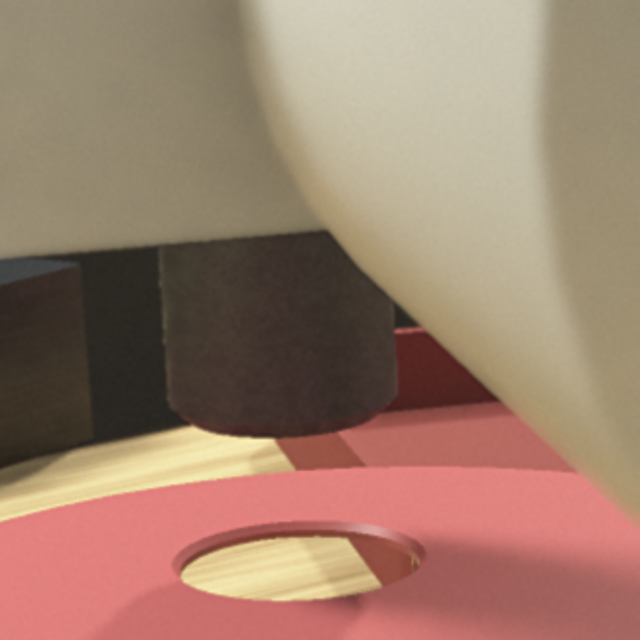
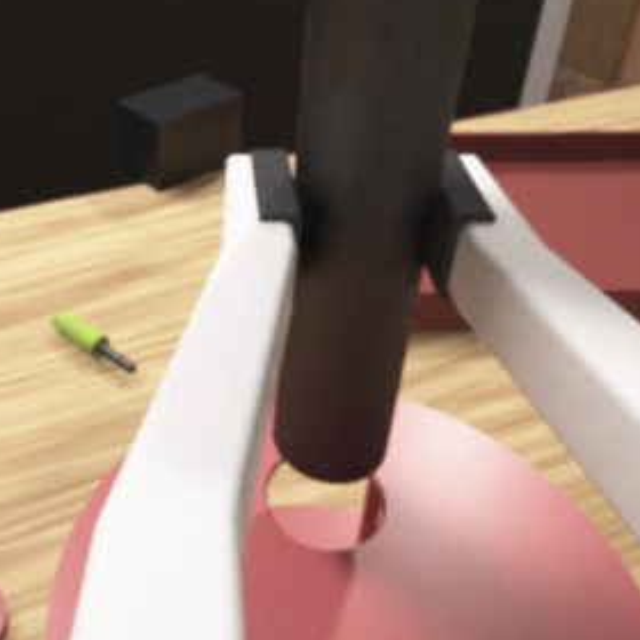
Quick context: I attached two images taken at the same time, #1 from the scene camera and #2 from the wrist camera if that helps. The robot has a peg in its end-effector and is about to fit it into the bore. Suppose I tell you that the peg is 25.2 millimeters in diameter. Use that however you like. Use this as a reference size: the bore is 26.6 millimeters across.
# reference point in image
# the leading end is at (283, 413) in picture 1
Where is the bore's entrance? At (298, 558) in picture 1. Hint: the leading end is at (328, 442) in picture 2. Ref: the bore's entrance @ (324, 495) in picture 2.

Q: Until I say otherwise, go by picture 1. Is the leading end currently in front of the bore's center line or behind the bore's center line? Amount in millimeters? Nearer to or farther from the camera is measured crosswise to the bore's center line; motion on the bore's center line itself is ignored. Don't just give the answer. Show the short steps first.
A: Picture 1: leading end at (283, 413), bore at (298, 558)
Picture 2: leading end at (328, 442), bore at (324, 495)
Let g be the gap along the axis, d the offset away from picture 1's camera, and s the offset to the right in picture 1
s ≈ -0.5 mm
In picture 1 it looks 15.9 mm out along the axis: 0.95 g + 0.31 d = 15.9
In picture 2 it looks 11.0 mm out along the axis: 0.62 g + 0.78 d + 0.08 s = 11.0
Solving: g = 16.4 mm, d = 1.1 mm
Final answer: 1.1 mm behind
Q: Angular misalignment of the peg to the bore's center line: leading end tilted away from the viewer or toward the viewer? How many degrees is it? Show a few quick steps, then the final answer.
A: Leading end at (283, 413)
20 mm back along its center line: (273, 235)
If it were straight, that would be at (272, 235)
The difference has a component of 0.1 px toward the viewer
At about 1.62 px/mm, that's 0.1 / 1.62 = 0.1 mm
Its top leans asin(0.1 / 20) = 0° that way
Final answer: 0°
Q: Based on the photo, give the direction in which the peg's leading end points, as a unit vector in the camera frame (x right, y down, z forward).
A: [0.08, 0.98, 0.16]
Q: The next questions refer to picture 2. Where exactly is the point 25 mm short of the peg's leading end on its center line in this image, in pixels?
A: (340, 359)
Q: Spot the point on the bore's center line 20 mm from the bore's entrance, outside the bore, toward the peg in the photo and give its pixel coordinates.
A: (332, 436)
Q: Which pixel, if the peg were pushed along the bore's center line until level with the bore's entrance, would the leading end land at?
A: (322, 491)
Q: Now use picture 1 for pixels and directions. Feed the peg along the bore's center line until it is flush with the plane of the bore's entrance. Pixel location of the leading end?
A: (292, 555)
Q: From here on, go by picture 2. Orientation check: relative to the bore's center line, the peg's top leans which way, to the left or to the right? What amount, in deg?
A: 0°
